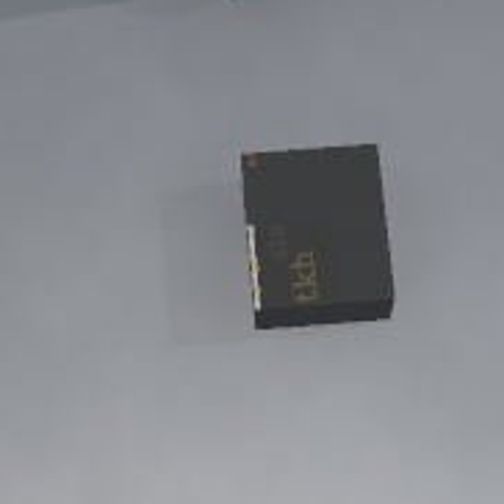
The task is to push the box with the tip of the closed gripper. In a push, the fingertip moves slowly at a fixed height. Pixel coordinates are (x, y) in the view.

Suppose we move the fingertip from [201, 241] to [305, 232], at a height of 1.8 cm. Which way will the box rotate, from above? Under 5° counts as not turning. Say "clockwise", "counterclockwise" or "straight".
straight
